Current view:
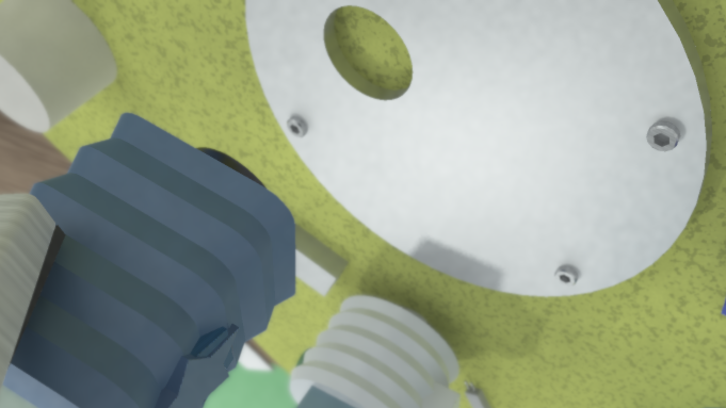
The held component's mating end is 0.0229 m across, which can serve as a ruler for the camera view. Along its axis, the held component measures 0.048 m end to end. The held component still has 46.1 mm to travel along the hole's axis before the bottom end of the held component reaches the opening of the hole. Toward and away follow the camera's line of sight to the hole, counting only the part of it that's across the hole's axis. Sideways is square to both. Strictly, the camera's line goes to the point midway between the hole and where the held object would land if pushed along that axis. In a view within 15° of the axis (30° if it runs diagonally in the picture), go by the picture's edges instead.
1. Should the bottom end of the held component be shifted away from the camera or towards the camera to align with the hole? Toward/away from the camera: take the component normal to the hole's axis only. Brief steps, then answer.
Tip at [234, 192], hole at [367, 55]
Gap along the axis ≈ 46.1 mm
Pushed straight in, it lands at [361, 64]
Its miss has a component of 10.6 px away from the camera
Scale that way ≈ 2.95 px/mm
Offset = 10.6 / 2.95 = 3.6 mm
Final answer: Towards
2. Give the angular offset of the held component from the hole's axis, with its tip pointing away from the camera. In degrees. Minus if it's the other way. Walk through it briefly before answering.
If it were straight, the held component would be seen about 64° from end-on
It's seen about 64° from end-on
Its rear end leans 64 - 64 = 0°
Final answer: 0
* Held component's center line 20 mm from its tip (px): [162, 265]
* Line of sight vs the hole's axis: 48 deg
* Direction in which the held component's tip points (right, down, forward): [0.47, -0.71, 0.53]
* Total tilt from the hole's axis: 0 deg
